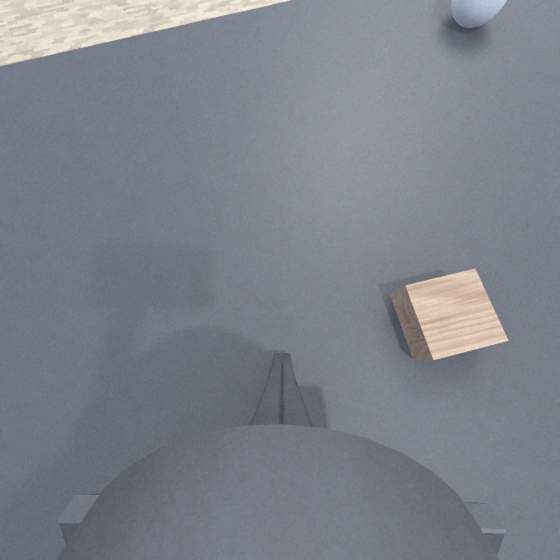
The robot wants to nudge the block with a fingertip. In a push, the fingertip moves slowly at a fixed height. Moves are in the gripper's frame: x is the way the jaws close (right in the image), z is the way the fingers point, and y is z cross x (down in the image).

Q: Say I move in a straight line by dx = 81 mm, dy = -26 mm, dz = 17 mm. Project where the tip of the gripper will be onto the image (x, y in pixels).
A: (432, 298)

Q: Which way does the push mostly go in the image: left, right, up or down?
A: right

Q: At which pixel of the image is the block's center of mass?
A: (443, 315)

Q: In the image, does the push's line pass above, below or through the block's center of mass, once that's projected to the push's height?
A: Above it

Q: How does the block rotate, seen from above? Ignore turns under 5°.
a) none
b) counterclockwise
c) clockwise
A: c
